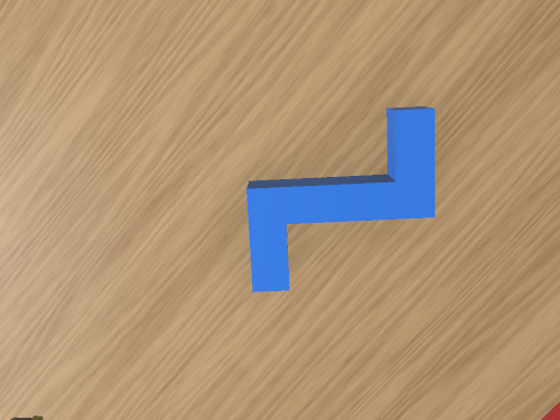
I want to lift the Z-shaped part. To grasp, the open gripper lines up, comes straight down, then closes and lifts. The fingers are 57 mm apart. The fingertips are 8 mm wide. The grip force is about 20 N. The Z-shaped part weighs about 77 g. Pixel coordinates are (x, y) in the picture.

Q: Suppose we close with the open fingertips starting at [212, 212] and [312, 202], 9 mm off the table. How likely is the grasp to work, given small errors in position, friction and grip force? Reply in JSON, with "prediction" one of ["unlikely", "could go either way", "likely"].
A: {"prediction": "unlikely"}
